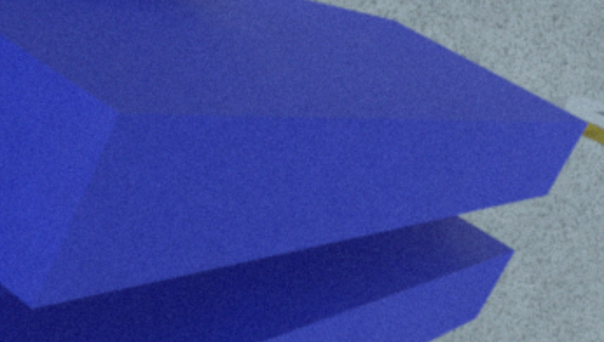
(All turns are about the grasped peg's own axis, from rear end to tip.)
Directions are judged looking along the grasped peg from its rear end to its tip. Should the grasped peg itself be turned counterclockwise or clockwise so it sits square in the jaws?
Counterclockwise
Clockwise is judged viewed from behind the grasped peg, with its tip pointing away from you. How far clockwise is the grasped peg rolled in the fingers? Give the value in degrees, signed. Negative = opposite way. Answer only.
30.3
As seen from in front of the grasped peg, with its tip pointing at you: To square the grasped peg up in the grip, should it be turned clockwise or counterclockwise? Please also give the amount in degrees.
30.3 deg clockwise
